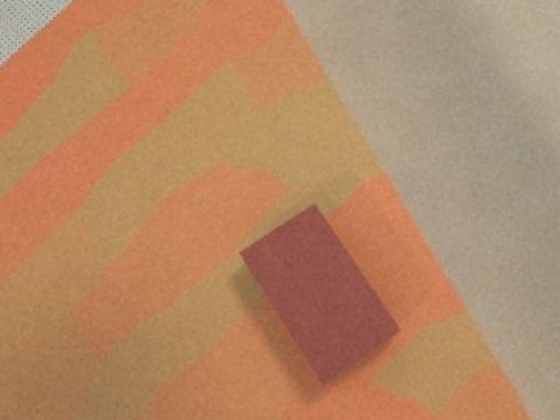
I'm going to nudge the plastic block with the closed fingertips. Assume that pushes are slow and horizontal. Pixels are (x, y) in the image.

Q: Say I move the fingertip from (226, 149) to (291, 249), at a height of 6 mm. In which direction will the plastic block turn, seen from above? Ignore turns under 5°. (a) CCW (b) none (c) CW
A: b
